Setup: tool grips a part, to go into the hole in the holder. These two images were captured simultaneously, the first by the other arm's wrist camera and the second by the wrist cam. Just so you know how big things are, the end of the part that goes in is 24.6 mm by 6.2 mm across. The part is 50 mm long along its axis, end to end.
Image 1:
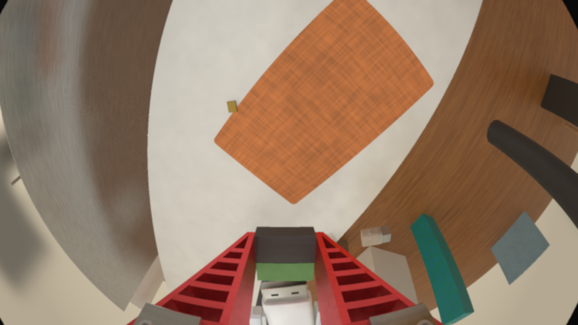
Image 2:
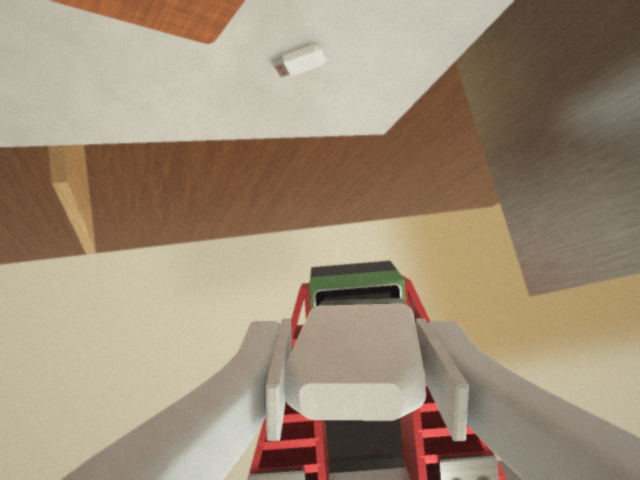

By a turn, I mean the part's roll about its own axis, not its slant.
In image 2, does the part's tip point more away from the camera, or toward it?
Away
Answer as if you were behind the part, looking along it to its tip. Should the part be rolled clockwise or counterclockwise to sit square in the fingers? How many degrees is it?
Clockwise, 4°
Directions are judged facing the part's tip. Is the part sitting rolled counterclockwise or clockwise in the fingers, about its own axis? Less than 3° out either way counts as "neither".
Clockwise
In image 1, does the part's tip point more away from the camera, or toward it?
Toward
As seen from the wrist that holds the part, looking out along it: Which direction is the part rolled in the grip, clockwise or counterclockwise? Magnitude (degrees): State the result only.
Counterclockwise, 4°
